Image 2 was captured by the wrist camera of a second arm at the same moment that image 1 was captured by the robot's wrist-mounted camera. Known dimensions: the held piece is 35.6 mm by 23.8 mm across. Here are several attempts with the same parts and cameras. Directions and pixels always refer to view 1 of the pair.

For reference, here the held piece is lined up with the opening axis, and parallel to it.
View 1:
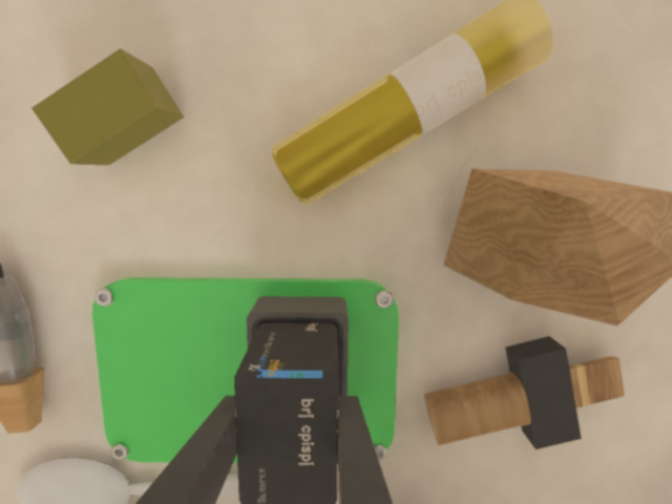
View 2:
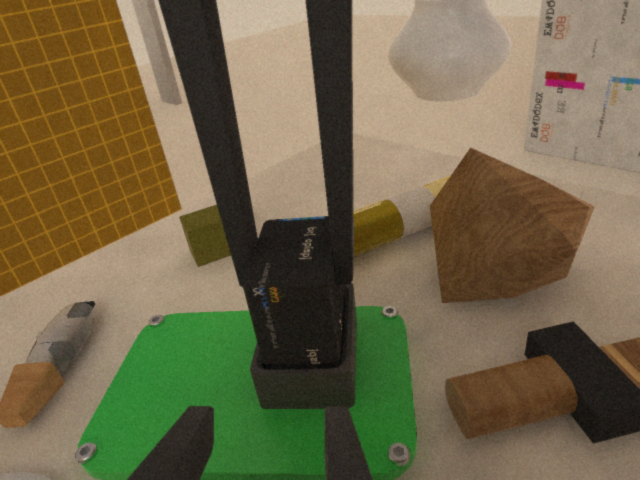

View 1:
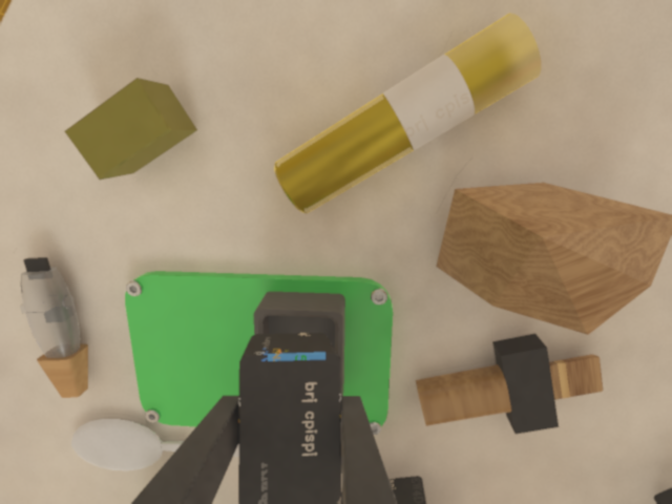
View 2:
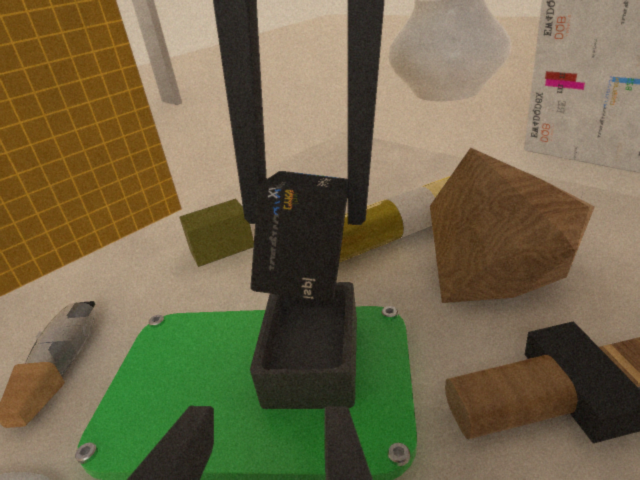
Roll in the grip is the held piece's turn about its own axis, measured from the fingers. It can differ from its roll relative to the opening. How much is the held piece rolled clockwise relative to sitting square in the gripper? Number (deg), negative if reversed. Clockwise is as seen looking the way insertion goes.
-1
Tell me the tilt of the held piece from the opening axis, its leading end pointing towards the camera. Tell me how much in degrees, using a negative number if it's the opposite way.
-21
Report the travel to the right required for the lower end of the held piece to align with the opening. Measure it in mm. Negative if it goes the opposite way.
1
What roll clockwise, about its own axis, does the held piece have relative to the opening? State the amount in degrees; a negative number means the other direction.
0
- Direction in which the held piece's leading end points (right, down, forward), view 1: [-0.13, 0.04, 0.99]

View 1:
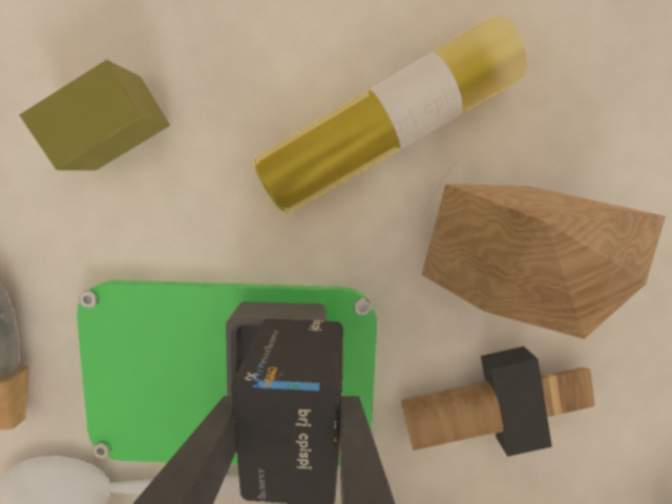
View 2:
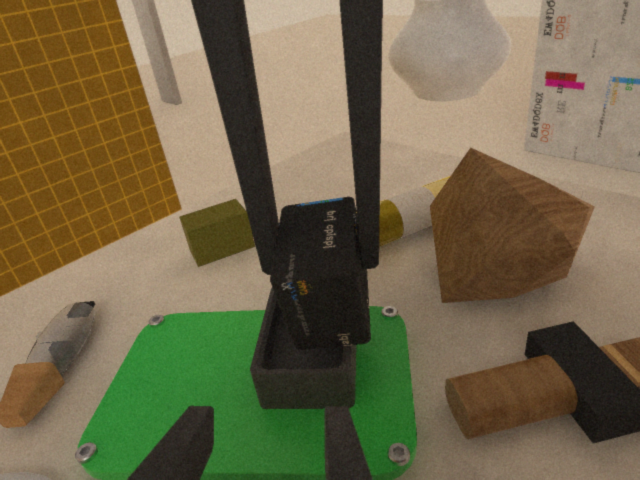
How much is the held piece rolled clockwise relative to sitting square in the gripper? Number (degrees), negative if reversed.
0
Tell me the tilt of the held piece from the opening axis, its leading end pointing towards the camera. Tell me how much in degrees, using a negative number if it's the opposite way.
8
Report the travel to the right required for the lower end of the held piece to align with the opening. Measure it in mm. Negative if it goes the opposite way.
-8
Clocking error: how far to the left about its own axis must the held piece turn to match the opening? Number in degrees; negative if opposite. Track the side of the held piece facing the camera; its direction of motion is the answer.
-1
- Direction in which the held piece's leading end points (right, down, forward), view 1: [0.07, -0.31, 0.95]

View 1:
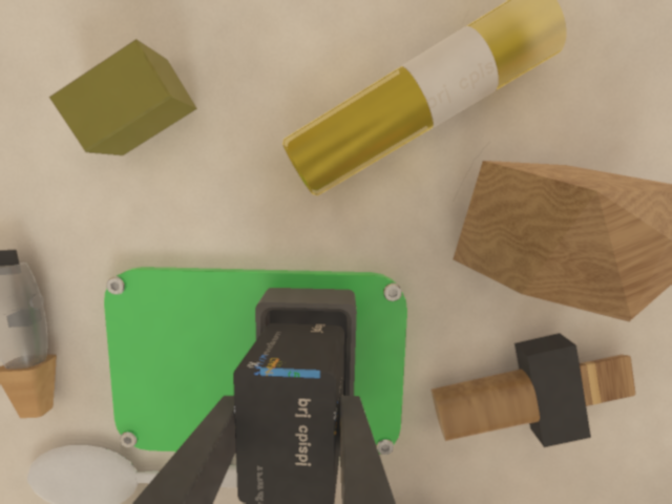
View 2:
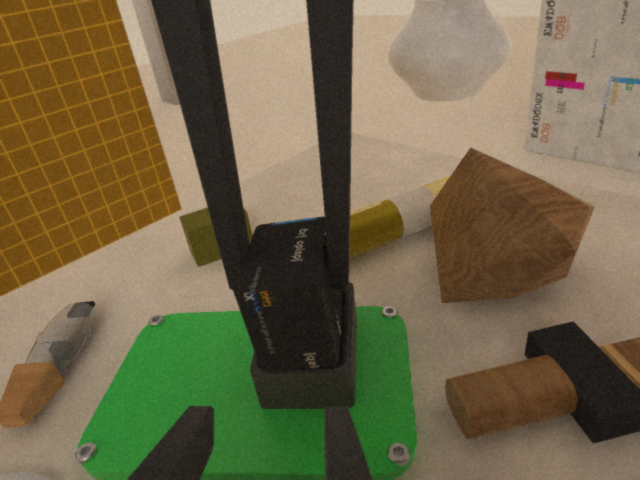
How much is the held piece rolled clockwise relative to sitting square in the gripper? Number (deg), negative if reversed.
0
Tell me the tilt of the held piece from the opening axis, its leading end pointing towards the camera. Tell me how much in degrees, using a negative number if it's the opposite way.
0
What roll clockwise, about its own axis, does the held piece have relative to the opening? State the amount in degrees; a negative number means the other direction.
-1
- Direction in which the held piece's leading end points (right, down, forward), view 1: [0.08, -0.17, 0.98]

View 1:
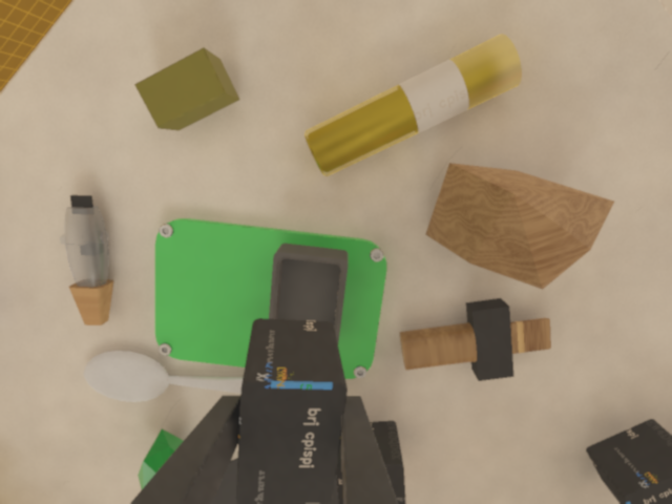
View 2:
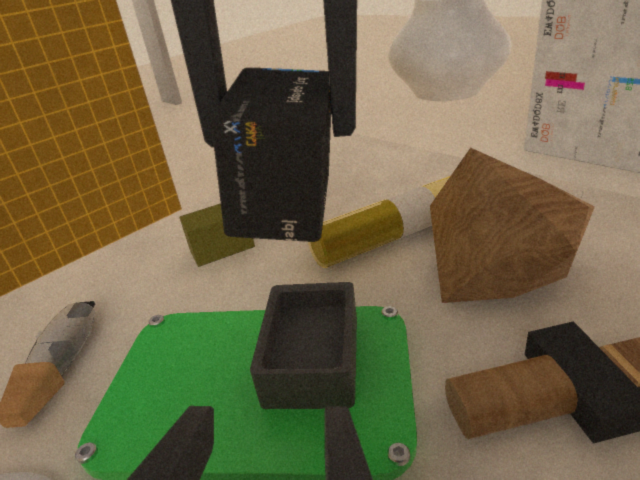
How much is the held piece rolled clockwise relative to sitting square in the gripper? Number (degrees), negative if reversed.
6
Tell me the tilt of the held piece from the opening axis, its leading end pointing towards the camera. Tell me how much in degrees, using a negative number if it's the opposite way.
2
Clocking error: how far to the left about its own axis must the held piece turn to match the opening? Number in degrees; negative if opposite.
0
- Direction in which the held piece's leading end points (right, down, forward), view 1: [-0.11, -0.31, 0.94]
